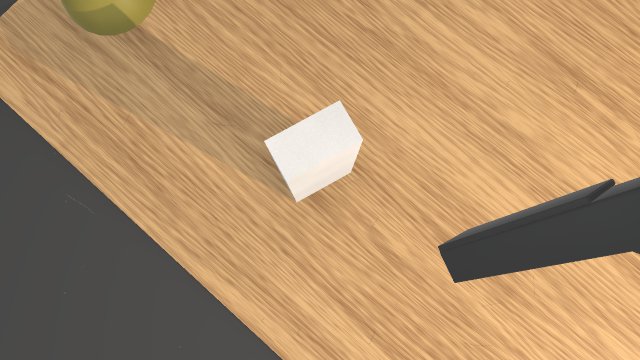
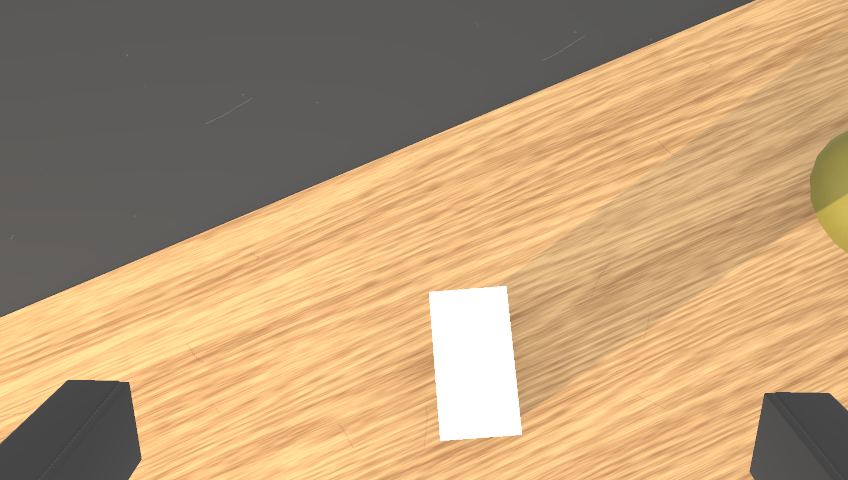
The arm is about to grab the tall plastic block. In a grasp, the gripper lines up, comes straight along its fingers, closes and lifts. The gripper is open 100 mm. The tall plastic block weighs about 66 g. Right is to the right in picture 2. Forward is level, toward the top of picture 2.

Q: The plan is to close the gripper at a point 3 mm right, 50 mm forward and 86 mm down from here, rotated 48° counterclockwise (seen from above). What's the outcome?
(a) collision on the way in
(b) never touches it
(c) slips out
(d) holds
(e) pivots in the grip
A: c
